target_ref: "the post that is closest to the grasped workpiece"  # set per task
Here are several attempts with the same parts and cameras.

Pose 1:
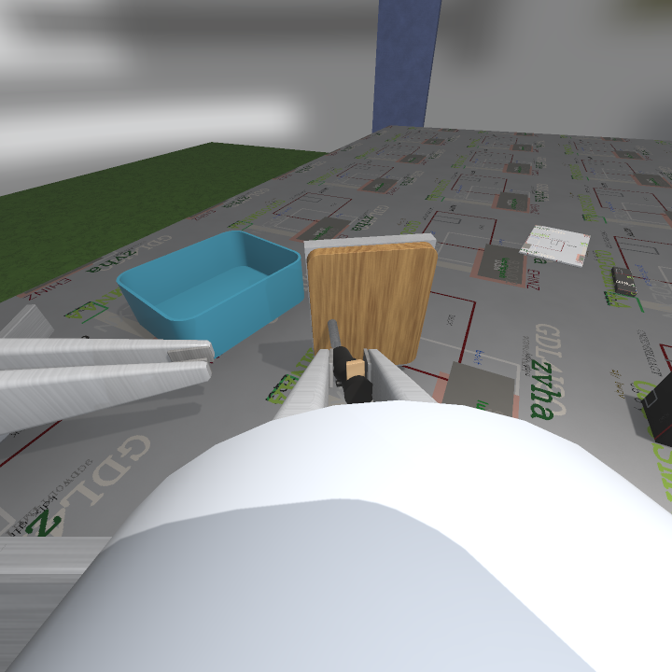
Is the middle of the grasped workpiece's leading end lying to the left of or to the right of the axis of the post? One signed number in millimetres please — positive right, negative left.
1
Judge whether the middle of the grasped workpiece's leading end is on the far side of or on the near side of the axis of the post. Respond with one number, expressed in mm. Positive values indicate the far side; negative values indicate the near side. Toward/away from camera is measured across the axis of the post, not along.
-5
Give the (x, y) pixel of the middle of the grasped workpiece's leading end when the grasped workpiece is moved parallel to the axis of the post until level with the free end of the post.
(336,338)

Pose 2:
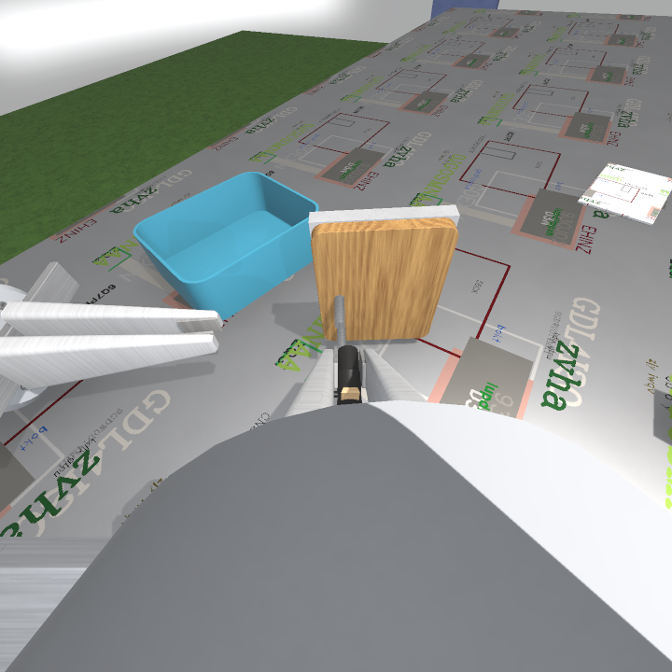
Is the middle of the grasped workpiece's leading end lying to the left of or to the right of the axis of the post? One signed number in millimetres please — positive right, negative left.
4
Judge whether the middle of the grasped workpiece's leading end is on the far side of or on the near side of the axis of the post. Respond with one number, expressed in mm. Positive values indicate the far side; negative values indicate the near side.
0
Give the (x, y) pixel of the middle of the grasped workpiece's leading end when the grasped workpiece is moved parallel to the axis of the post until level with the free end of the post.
(347,325)
